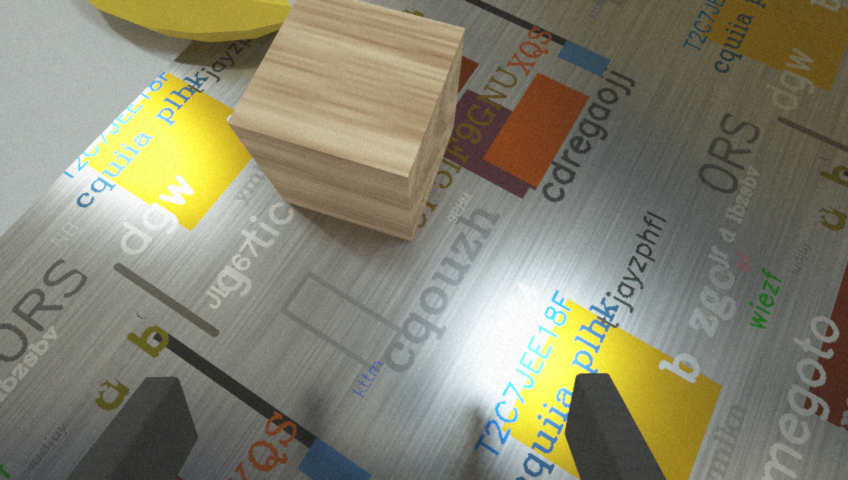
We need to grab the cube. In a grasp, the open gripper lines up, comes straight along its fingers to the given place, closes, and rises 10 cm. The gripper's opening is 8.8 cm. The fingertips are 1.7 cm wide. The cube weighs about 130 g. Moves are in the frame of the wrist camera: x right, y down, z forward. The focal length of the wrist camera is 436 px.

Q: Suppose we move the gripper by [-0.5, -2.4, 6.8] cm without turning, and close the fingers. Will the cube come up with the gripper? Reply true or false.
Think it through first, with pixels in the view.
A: Open fingertips: [270, 277] and [496, 275]
Their height above the table: 1.1 cm
Way in: clear.
Between the pads: nothing. They close 1.8 cm to the side of it.
Answer: false

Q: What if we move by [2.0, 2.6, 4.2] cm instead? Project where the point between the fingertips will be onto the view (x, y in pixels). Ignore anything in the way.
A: [454, 436]

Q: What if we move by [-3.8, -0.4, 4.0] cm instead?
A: [275, 346]

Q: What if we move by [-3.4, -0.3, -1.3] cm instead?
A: [206, 413]
